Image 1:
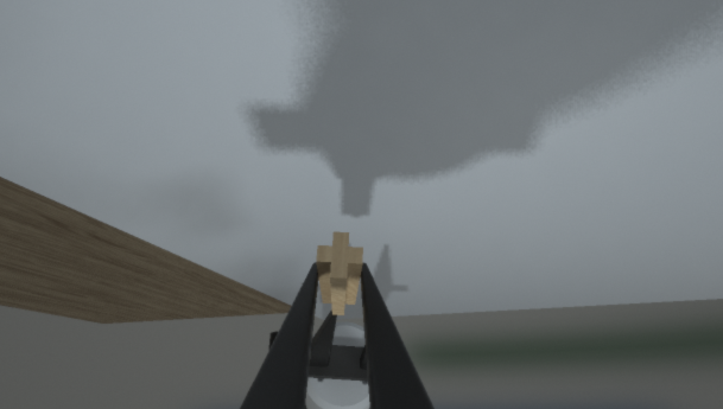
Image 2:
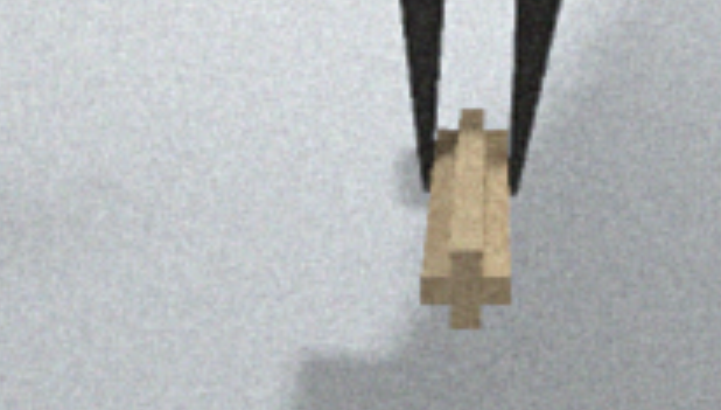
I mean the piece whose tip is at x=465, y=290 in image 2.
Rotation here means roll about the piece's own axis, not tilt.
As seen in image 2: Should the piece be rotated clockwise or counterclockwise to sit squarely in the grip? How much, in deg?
Clockwise, 3°
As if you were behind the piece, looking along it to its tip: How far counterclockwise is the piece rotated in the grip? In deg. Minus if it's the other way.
-3
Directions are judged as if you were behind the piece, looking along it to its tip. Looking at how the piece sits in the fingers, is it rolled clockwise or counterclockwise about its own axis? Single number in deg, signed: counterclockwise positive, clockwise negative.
-3
